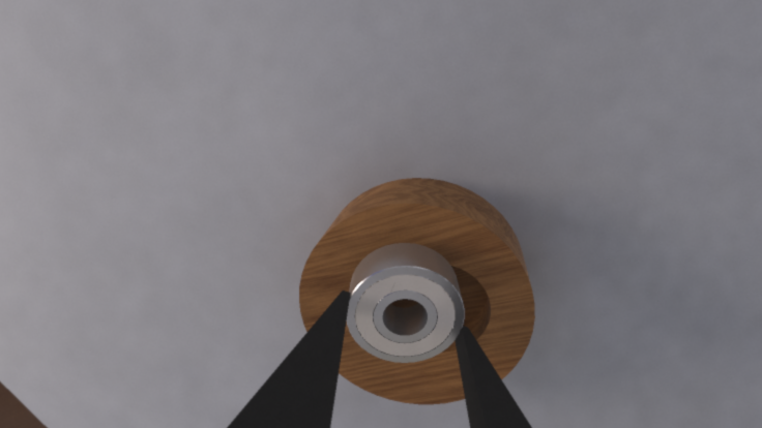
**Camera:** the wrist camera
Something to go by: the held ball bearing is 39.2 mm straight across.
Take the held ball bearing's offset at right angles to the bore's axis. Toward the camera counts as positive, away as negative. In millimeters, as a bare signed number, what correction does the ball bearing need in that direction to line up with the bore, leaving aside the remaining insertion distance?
-8.5

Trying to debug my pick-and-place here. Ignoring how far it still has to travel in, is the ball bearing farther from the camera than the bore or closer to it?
Closer

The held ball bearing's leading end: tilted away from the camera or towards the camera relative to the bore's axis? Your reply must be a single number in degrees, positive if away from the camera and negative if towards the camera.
-1

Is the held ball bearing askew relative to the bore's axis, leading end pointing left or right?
Left

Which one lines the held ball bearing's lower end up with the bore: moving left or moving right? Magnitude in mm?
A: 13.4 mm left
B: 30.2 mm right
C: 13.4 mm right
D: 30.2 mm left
C

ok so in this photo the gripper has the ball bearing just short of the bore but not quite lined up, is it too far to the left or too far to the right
too far to the left
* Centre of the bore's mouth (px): [437, 309]
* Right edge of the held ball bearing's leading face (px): [457, 296]
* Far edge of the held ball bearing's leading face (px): [397, 333]
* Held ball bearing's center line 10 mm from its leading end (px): [404, 306]
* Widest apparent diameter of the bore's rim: 105 px
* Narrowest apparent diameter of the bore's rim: 87 px
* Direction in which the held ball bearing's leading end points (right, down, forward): [0.01, -0.44, 0.90]
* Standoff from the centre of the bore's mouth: 5.0 mm
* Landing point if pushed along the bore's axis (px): [405, 284]
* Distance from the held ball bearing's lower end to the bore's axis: 15.9 mm
